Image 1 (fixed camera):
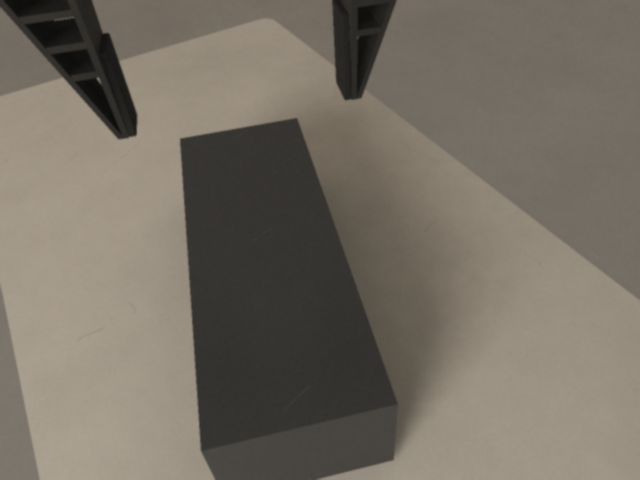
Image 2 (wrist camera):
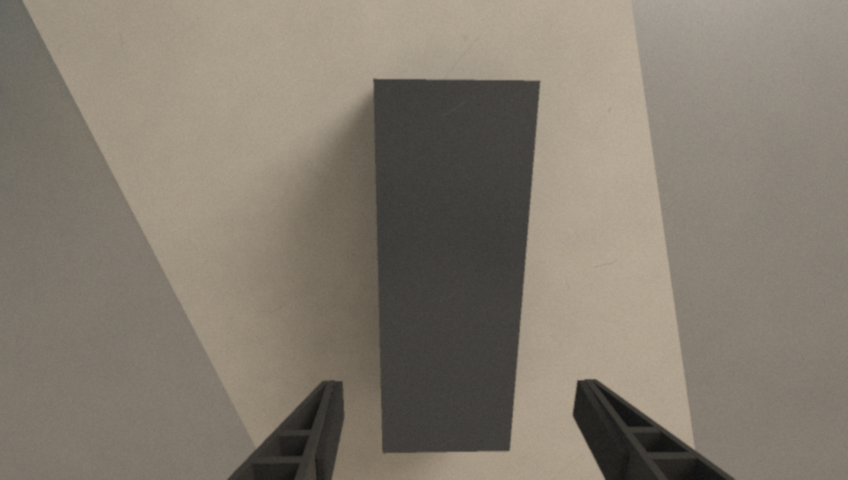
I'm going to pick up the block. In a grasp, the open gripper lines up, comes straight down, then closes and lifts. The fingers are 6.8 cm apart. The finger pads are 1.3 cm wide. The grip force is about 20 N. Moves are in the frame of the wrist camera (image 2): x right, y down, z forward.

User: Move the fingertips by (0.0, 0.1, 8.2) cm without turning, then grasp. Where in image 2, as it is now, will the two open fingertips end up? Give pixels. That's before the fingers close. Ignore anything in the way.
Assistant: (374, 339) and (516, 339)

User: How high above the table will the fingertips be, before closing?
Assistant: 1.0 cm

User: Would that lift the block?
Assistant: Yes

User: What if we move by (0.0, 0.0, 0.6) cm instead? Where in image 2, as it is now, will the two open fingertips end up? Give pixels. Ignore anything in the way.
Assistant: (347, 391) and (567, 390)

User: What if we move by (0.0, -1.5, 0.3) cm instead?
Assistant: (345, 346) and (571, 345)

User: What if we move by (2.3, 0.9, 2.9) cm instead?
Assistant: (423, 395) and (610, 394)

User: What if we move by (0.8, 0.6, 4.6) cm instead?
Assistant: (384, 373) and (554, 373)

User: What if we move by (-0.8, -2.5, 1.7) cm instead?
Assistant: (328, 305) and (533, 305)

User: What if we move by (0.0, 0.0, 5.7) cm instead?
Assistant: (368, 350) and (528, 350)

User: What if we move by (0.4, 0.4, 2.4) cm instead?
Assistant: (369, 386) and (563, 385)

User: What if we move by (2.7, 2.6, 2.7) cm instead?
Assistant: (434, 443) and (623, 441)
